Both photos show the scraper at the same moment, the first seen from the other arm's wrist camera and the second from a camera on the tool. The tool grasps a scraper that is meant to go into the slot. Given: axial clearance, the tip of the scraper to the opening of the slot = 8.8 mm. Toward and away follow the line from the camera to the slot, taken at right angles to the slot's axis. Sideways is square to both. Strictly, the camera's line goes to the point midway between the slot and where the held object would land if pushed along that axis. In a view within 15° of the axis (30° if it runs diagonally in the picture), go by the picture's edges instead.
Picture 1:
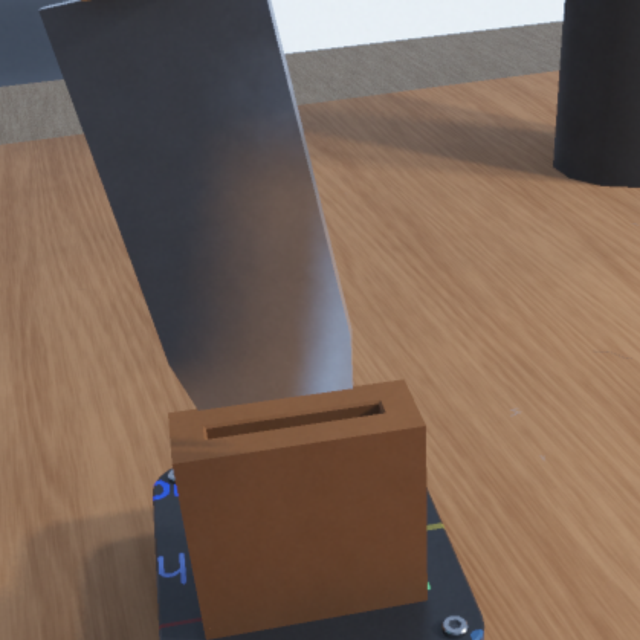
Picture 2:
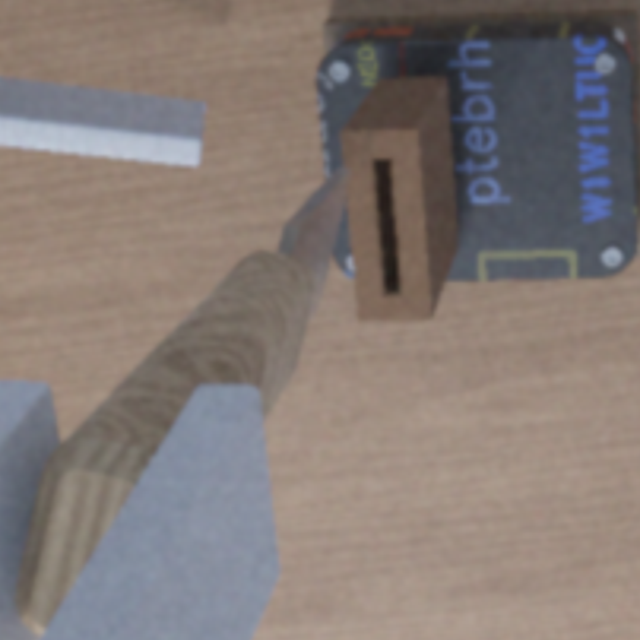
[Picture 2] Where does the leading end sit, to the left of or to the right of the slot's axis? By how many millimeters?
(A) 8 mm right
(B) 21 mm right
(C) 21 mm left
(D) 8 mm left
D
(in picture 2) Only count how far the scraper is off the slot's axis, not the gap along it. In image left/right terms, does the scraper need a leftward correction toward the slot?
No
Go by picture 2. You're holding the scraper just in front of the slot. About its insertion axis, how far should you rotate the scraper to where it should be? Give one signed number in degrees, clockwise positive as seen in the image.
-16.2°
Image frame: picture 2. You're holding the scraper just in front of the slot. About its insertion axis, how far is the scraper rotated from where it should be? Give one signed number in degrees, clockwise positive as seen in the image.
+16.2°
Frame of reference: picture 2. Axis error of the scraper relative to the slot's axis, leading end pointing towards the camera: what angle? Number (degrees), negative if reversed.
-9.9
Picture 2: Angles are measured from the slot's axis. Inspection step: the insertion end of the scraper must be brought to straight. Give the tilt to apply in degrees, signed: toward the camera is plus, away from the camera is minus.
9.9°
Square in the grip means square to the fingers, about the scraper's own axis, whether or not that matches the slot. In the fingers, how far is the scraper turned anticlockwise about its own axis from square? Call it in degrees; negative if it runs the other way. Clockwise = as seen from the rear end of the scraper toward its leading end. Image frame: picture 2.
-13.9
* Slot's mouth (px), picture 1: [294, 419]
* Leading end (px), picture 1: [274, 397]
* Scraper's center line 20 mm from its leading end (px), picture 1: [234, 264]
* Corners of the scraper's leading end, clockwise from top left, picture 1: [199, 407], [353, 384], [352, 388], [198, 410]
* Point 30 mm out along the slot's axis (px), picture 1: [275, 230]
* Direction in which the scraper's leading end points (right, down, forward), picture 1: [0.20, 0.82, 0.54]
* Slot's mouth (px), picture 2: [387, 227]
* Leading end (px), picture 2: [334, 230]
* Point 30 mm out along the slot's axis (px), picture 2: [351, 296]
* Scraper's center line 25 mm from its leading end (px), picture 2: [308, 264]
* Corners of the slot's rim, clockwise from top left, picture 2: [372, 158], [390, 158], [401, 294], [384, 294]
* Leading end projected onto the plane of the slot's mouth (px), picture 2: [345, 212]
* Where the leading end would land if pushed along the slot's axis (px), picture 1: [280, 449]
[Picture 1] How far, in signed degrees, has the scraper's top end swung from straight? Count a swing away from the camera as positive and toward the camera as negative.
+3.4°
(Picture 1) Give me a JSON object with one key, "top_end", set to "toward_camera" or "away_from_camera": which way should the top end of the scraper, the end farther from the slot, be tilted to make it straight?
{"top_end": "toward_camera"}
